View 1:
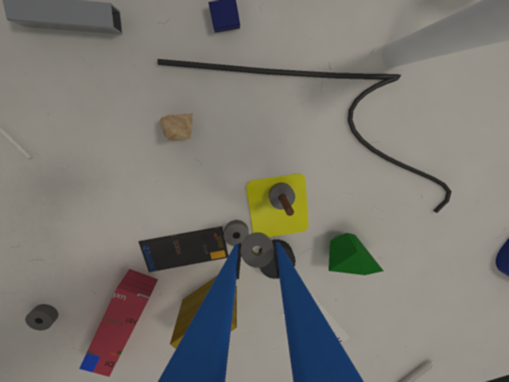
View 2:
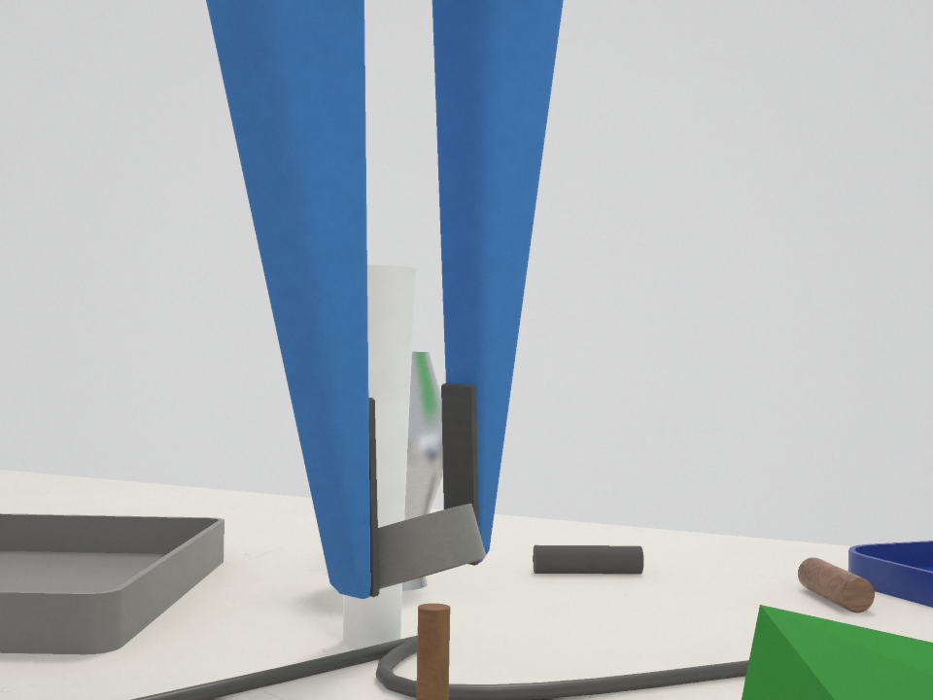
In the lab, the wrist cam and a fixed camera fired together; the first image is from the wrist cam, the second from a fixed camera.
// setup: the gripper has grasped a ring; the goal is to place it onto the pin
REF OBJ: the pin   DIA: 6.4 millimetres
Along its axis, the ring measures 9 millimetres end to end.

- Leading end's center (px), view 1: [257, 248]
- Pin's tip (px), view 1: [290, 212]
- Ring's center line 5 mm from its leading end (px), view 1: [257, 249]
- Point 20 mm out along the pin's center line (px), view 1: [296, 223]
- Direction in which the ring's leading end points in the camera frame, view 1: [-0.01, 0.01, 1.00]
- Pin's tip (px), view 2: [434, 606]
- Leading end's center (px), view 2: [420, 576]
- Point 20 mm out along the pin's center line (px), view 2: [436, 505]
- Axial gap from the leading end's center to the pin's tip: 12.5 mm
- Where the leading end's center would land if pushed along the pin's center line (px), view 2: [418, 651]
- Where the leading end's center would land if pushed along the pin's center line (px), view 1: [256, 239]

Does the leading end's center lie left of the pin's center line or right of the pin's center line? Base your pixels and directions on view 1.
Left

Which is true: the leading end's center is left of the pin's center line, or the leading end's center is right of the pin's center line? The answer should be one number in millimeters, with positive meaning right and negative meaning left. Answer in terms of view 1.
-31.1

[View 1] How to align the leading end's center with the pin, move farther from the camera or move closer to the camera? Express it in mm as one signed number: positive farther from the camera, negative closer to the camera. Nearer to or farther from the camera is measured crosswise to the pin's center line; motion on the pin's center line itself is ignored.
-13.5

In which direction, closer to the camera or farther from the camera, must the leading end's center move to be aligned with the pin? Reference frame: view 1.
Closer

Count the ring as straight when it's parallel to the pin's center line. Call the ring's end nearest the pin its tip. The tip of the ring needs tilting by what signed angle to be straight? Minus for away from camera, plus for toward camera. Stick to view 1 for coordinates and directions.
+19°

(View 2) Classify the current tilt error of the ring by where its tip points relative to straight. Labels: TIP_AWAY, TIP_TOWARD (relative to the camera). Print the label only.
TIP_TOWARD
